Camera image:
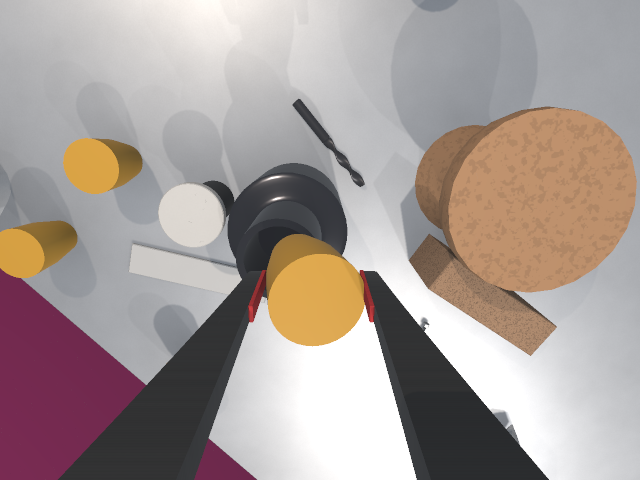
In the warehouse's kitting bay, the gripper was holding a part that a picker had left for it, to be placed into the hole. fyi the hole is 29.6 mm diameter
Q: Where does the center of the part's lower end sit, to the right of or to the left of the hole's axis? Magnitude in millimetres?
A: right, 7.4 mm

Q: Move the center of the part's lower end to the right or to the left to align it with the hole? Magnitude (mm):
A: left, 7.4 mm

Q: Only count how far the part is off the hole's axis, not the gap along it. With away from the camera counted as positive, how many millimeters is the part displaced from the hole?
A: -3.5 mm

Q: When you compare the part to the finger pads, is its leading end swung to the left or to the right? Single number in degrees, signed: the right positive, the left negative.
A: -11.9
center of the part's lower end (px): (297, 260)
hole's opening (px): (278, 260)
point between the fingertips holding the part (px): (312, 276)
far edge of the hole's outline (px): (271, 292)
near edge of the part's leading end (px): (303, 234)
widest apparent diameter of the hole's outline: 71 px
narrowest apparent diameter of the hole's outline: 66 px
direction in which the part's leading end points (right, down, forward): [-0.21, -0.27, 0.94]
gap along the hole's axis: 4.2 mm
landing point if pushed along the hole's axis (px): (298, 256)
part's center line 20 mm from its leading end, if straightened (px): (294, 277)
